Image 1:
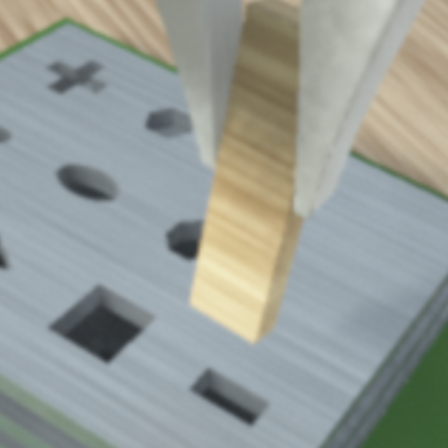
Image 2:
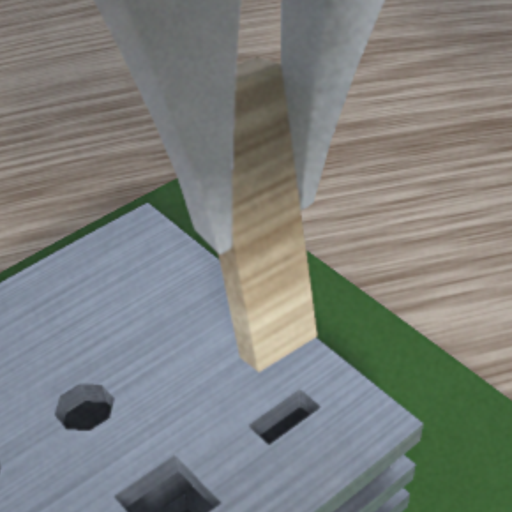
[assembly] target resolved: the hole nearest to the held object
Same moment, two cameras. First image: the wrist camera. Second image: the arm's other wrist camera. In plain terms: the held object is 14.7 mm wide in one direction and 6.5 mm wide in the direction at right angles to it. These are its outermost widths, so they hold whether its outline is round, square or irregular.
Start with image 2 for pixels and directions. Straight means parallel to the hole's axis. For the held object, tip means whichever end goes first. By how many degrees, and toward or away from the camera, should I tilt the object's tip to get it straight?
9 degrees, away from the camera.
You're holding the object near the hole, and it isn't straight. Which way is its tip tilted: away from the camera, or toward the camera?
toward
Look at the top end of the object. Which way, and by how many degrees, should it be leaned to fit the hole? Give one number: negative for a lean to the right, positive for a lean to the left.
-6°
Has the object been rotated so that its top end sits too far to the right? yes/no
no
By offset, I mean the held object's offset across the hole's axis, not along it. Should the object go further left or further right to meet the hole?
right
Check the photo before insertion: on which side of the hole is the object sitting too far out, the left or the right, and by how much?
The left, 0.7 mm
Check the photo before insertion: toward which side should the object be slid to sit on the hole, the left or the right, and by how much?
The right, 0.7 mm
